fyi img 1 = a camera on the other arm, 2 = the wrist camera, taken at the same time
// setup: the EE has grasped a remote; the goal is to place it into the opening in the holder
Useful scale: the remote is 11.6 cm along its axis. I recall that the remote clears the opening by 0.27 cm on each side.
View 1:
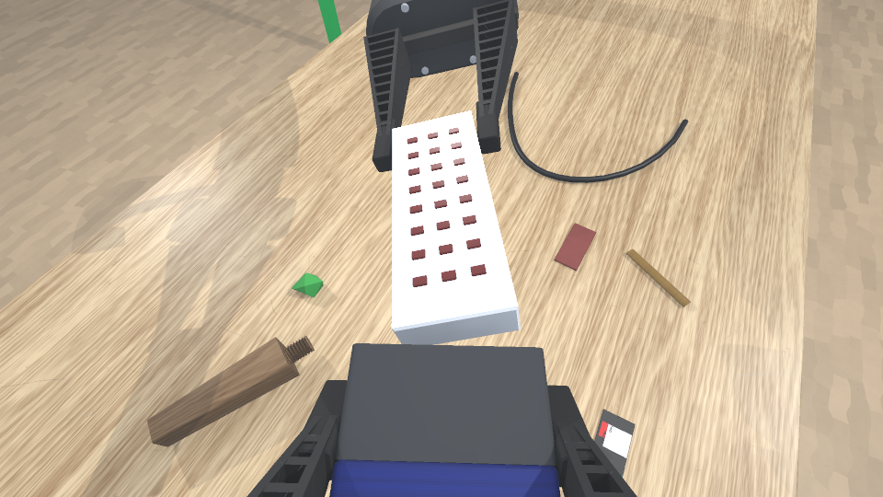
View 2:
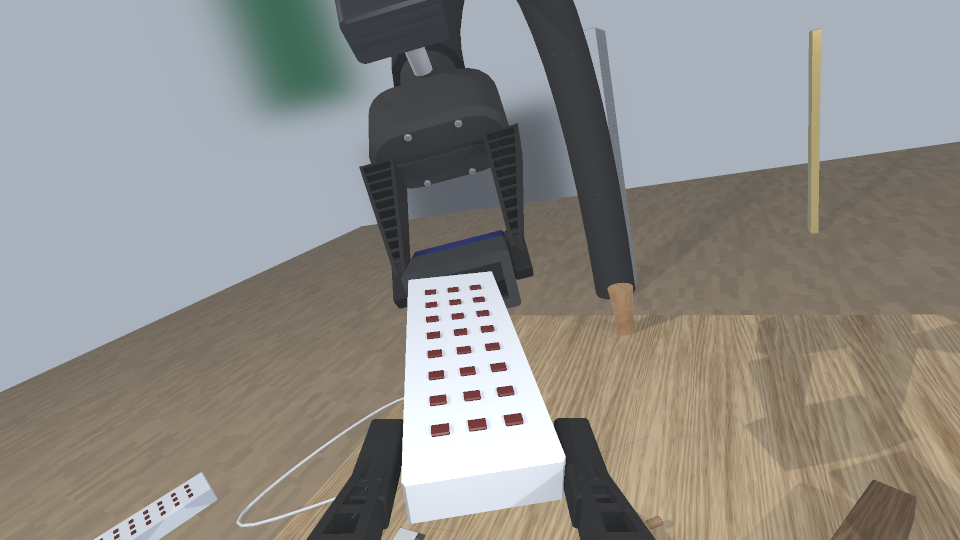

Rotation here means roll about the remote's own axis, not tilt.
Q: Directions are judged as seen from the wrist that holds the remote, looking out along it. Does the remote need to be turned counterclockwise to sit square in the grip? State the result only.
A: No
